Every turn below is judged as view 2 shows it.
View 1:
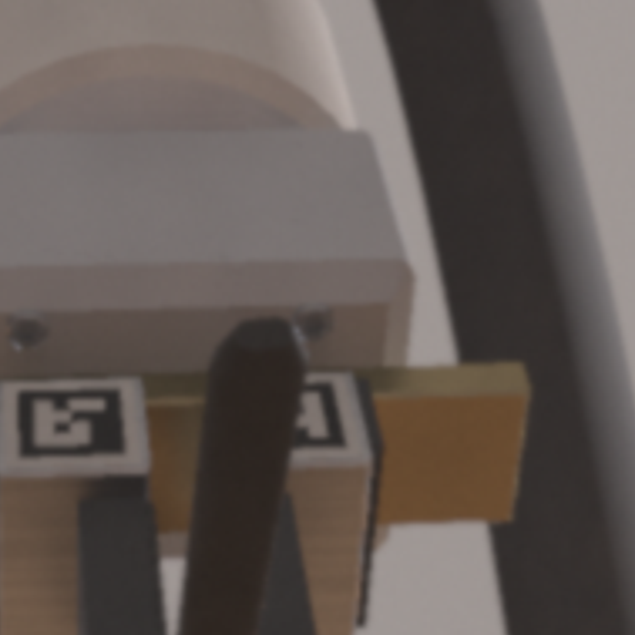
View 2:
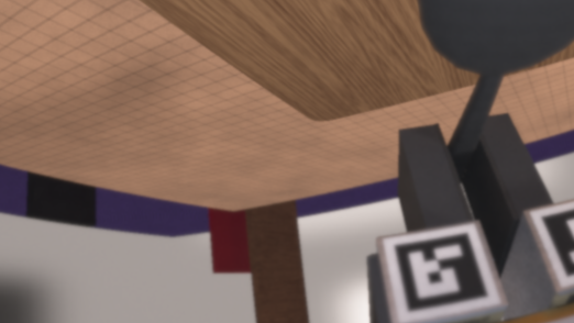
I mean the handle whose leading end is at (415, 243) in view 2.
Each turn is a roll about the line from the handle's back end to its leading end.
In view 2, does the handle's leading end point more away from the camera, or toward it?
away

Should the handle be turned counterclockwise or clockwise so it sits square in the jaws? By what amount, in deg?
counterclockwise, 6 degrees
